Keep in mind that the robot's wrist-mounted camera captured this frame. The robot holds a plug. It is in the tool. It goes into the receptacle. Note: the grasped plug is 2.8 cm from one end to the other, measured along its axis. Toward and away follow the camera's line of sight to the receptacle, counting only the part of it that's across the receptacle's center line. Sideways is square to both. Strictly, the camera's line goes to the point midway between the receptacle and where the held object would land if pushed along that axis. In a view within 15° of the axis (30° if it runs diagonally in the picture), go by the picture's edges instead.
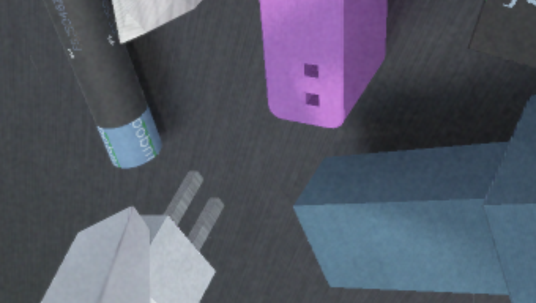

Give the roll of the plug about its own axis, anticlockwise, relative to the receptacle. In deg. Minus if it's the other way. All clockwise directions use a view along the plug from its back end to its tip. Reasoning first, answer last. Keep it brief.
Across its tip, its midline runs from (193, 171) to (220, 205)
Matched to the receptacle, that would run from (201, 172) to (212, 204)
So it's rolled about 22° anticlockwise
Answer: 22

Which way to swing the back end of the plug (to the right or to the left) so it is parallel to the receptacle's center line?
left

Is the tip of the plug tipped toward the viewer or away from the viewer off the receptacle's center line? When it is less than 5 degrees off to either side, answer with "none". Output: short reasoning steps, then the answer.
Tip at (206, 188)
20 mm back along its center line: (161, 268)
If it were straight, that would be at (156, 255)
The difference has a component of 9.3 px away from the viewer
At about 2.89 px/mm, that's 9.3 / 2.89 = 3.2 mm
Its back end leans asin(3.2 / 20) = 9° that way, so its tip points toward the viewer
Answer: toward

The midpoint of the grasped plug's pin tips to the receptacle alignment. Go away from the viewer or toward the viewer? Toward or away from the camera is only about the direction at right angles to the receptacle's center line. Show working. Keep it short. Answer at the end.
Tip at (206, 188), receptacle at (310, 86)
Gap along the axis ≈ 45.9 mm
Pushed straight in, it lands at (299, 67)
Its miss has a component of 8.6 px toward the viewer
Scale that way ≈ 3.4 px/mm
Offset = 8.6 / 3.4 = 2.5 mm
Answer: away

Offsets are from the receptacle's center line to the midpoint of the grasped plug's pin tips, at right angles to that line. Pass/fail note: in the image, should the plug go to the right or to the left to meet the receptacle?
To the right

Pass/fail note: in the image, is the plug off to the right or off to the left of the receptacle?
Off to the left
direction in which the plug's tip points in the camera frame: [0.46, -0.78, 0.41]
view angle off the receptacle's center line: 40 degrees
